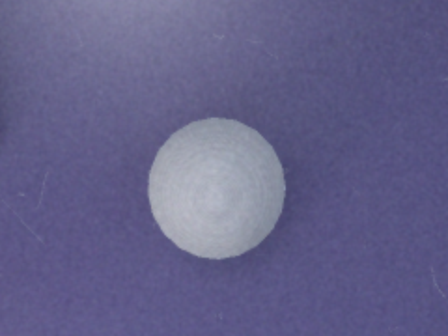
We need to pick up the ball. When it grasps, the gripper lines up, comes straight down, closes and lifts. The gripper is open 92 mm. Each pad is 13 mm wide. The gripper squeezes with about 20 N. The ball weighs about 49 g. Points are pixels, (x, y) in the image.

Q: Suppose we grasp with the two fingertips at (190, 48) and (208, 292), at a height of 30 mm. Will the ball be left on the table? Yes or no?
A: No
